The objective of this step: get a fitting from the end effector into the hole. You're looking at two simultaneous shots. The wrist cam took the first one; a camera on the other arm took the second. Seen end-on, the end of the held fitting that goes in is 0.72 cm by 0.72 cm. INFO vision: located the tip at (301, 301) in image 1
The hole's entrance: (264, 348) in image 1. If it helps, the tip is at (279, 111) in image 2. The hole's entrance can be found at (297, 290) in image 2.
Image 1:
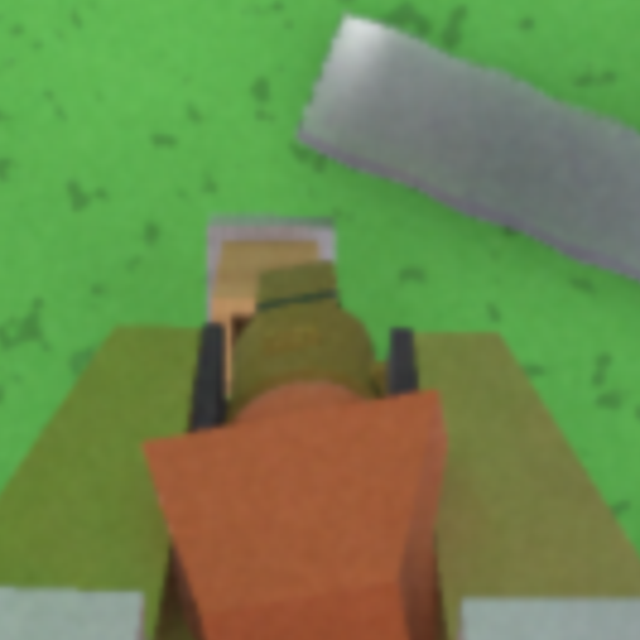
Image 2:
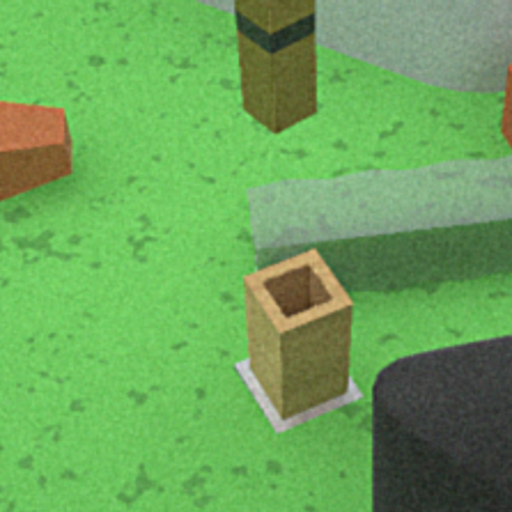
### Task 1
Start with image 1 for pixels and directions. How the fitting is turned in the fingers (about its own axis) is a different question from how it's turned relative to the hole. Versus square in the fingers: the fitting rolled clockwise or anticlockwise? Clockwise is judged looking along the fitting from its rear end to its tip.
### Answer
anticlockwise

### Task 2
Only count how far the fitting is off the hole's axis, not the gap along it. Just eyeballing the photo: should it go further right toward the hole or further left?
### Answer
It should go further left.

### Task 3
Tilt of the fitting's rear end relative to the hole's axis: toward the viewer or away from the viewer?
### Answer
toward

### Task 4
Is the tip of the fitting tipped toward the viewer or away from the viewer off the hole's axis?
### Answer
away

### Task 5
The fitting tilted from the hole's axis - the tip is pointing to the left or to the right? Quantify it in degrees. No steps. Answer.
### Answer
left, 1°

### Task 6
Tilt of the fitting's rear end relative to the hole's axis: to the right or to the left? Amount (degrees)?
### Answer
right, 1°

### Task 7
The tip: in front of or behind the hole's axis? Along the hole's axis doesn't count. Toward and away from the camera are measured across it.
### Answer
in front

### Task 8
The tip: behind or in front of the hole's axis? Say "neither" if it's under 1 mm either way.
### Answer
in front

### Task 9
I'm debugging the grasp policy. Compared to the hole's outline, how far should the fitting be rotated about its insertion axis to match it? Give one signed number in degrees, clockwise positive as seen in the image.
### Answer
12°

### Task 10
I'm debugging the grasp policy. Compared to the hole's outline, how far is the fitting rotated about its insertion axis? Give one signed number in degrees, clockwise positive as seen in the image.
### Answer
-12°

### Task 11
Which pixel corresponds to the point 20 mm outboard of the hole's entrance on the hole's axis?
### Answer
(258, 423)

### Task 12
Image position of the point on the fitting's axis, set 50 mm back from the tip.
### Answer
(306, 502)

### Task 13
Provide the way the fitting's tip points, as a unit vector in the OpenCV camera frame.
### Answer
[-0.03, -0.27, 0.96]

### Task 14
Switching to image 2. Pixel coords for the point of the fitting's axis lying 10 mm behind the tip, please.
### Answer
(276, 42)

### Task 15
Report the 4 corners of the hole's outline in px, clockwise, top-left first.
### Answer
(261, 281), (308, 263), (333, 298), (286, 318)

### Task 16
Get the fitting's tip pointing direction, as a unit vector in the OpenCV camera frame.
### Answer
[0.03, 0.55, 0.84]

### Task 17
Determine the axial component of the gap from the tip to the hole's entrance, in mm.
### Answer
19.9 mm

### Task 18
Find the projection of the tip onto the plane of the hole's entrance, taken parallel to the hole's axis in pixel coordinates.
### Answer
(282, 222)

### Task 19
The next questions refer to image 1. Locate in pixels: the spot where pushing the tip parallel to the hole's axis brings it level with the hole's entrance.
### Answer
(303, 238)

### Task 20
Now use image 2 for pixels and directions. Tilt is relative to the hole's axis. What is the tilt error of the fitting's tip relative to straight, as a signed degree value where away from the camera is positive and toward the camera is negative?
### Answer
-4°
